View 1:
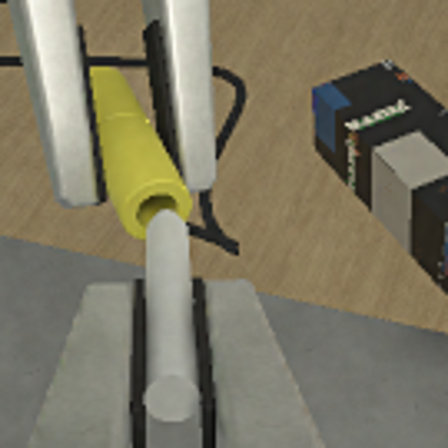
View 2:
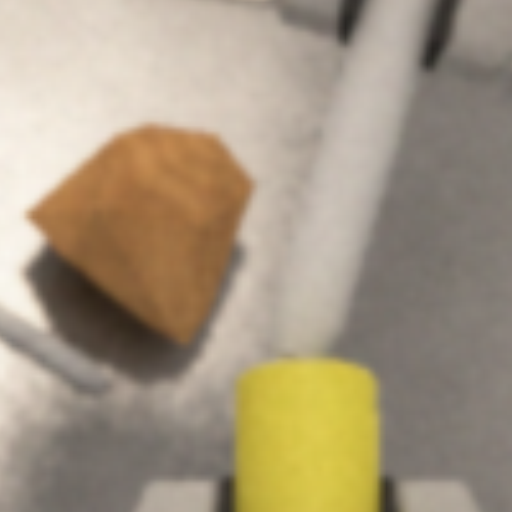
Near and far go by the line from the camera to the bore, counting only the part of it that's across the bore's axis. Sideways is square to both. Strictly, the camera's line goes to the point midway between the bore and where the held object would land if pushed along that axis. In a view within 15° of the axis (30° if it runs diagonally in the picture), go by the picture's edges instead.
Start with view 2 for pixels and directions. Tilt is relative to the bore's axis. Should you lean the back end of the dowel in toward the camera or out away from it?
away
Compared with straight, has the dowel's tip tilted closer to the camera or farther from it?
Farther from the camera.
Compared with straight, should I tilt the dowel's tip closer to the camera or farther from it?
Closer to the camera.
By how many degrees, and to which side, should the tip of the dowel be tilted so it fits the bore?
17° to the right
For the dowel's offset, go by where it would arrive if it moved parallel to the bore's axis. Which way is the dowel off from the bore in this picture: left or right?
left
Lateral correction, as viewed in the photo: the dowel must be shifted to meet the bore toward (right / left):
Right
